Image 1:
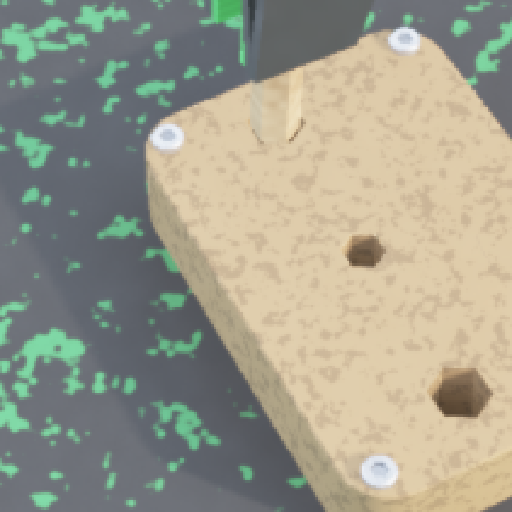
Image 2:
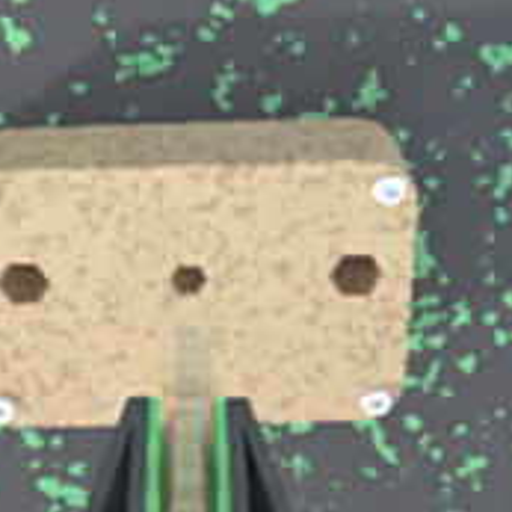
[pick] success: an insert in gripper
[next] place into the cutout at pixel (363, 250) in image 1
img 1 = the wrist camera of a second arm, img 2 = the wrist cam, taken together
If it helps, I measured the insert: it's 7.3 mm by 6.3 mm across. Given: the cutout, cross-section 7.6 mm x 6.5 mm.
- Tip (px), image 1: [274, 126]
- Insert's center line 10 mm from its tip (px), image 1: [276, 82]
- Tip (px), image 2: [187, 341]
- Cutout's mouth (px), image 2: [189, 279]
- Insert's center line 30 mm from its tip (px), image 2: [187, 484]
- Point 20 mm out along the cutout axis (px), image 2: [193, 343]
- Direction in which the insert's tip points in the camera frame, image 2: [0.05, -0.45, 0.89]
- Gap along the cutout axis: 0.044 m
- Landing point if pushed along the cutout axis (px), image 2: [179, 197]
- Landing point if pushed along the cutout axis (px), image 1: [273, 298]

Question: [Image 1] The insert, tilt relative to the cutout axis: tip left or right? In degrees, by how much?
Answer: Left, 2°

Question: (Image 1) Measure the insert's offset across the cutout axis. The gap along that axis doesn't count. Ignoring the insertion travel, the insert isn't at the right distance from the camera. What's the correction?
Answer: Move it farther from the camera.

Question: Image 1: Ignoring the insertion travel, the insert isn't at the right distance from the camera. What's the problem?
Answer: It's too close to the camera.
